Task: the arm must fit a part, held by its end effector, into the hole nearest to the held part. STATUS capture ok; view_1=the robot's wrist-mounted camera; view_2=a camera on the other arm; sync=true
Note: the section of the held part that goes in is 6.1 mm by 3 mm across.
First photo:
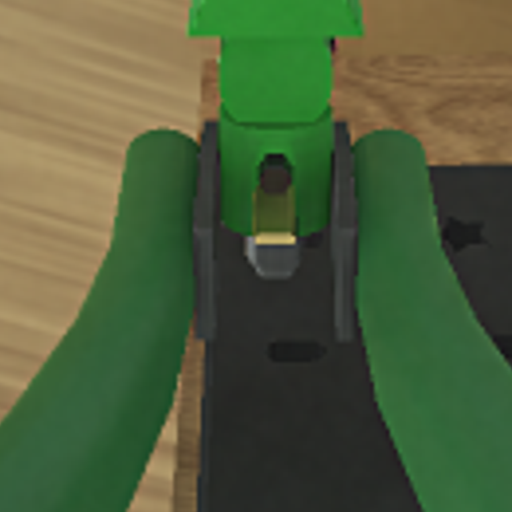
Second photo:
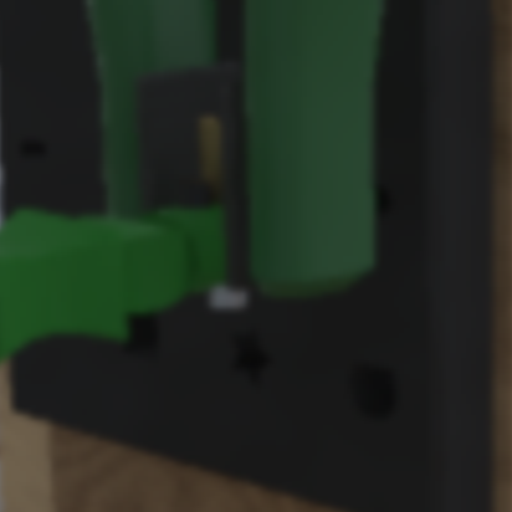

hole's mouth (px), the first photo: (294, 351)
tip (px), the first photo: (275, 272)
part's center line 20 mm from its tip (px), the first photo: (275, 99)
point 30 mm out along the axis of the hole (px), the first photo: (291, 96)
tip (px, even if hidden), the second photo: (316, 225)
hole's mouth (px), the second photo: (369, 199)
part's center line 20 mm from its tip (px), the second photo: (153, 256)
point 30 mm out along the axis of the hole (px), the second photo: (133, 240)
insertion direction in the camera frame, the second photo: [0.75, -0.25, 0.62]
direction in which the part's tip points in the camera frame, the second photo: [0.76, -0.26, 0.60]
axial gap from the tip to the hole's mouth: 8.9 mm
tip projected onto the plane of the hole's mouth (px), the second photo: (382, 213)
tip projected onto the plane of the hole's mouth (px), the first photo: (277, 343)
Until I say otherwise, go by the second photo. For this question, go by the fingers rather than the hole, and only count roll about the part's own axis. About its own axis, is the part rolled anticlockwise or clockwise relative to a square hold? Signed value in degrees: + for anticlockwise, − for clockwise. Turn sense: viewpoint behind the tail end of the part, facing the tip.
0
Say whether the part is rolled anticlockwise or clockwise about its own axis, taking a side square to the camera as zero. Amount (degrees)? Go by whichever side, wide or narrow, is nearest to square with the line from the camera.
Hard to tell from this view: probably between 24° clockwise and 6° anticlockwise. I'd look again from closer, or from another side.
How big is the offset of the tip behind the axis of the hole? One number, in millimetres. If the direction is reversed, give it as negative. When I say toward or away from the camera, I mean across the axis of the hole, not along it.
-1.5
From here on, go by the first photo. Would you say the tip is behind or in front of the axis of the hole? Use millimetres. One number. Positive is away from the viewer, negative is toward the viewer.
1.3
